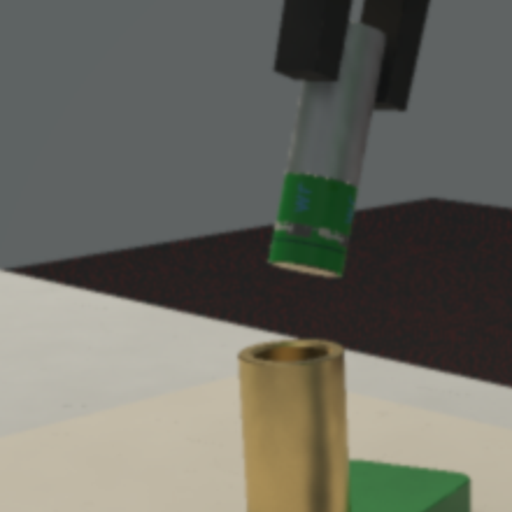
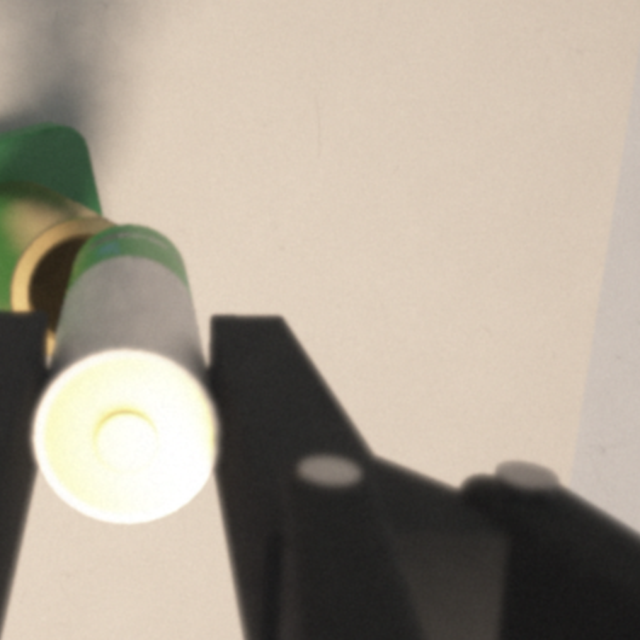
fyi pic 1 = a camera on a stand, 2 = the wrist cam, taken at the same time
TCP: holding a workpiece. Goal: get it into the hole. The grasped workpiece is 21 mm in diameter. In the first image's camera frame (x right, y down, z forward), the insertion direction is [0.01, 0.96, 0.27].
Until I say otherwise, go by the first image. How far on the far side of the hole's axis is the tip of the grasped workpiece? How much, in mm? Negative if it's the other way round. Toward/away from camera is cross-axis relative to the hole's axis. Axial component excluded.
-6.2
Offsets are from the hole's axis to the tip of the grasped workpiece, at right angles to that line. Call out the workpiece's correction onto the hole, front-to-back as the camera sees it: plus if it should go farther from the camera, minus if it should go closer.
+6.2 mm
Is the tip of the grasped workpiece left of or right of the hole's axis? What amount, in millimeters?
Right, 5.2 mm
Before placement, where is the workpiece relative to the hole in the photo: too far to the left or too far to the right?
It's too far to the right.
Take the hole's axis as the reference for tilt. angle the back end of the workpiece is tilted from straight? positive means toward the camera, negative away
-15.7°
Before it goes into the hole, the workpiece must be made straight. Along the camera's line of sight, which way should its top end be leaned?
Toward the camera
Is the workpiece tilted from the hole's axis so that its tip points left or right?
Left
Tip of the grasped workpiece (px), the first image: (305, 269)
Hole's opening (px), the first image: (291, 351)
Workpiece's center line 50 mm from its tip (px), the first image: (337, 97)
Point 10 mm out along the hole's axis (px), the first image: (289, 318)
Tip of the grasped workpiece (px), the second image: (129, 279)
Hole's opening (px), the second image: (83, 290)
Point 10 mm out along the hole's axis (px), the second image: (98, 302)
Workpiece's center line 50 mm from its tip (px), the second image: (127, 376)
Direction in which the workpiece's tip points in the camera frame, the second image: [-0.01, -0.22, 0.98]
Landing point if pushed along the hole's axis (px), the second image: (87, 252)
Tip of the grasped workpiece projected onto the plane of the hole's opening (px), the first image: (309, 355)
